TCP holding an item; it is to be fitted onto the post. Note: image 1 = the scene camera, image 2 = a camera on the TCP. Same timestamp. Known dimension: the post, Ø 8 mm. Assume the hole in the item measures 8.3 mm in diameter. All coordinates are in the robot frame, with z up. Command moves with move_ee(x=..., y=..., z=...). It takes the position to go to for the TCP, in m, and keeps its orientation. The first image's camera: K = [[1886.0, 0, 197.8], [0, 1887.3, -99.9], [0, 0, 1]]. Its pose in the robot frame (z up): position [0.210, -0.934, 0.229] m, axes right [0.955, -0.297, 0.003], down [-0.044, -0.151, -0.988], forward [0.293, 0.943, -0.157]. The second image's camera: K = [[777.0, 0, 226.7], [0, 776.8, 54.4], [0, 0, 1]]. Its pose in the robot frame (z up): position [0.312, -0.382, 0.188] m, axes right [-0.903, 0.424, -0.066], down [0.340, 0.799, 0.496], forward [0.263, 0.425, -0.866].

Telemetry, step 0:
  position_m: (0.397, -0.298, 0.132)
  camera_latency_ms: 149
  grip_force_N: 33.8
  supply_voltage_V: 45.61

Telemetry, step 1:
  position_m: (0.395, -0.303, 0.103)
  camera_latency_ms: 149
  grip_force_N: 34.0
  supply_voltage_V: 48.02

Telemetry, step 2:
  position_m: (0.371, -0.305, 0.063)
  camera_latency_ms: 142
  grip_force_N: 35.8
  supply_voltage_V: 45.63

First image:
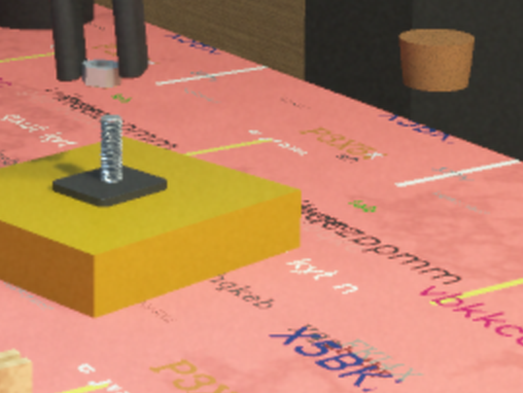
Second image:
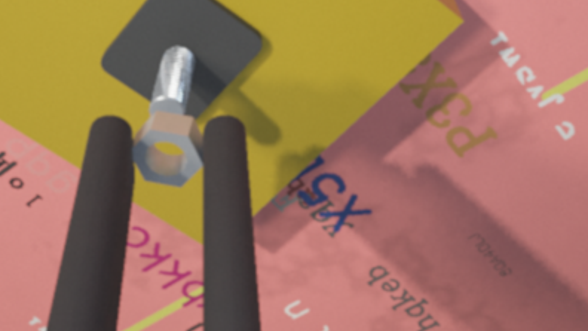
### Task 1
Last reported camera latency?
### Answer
142 ms
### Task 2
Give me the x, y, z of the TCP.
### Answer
(0.371, -0.305, 0.063)
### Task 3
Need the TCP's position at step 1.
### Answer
(0.395, -0.303, 0.103)
